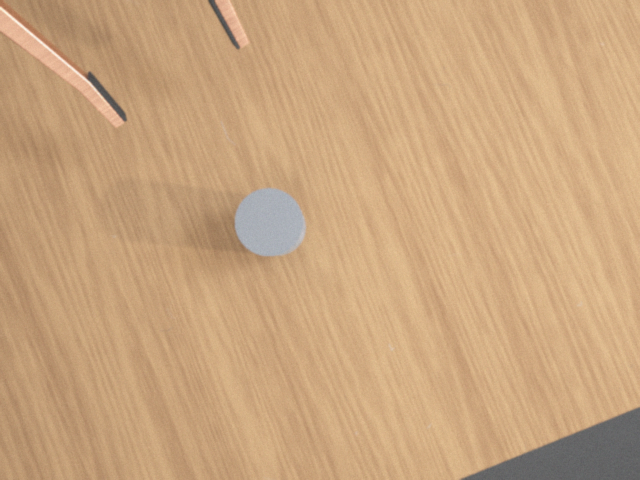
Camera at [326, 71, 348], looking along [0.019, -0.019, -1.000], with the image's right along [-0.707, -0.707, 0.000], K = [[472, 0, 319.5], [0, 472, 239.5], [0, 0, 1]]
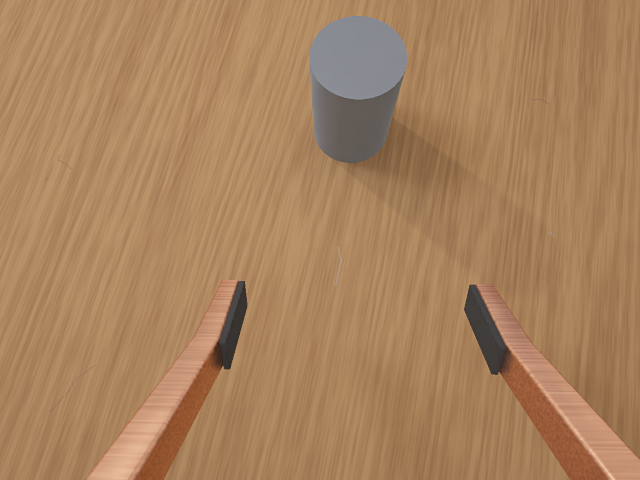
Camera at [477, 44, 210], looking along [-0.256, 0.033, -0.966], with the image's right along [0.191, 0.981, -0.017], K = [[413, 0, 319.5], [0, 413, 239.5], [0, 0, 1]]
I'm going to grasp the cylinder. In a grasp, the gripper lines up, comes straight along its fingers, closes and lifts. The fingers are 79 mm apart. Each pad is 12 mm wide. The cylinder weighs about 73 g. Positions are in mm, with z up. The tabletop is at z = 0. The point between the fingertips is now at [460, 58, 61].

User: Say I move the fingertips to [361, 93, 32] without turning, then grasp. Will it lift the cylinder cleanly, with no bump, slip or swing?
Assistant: Yes.

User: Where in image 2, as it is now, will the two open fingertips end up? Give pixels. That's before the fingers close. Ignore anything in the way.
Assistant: [299, 90] and [460, 91]

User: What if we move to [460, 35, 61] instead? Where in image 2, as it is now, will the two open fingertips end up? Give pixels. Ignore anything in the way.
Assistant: [184, 305] and [404, 309]

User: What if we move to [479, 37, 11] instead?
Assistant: [228, 354] and [399, 358]

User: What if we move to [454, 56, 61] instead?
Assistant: [238, 276] and [455, 280]

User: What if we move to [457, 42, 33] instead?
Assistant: [220, 301] and [406, 304]

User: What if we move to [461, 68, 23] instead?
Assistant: [286, 301] and [463, 304]

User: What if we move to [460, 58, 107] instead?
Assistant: [211, 266] and [526, 271]

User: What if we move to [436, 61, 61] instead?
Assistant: [244, 229] and [455, 231]
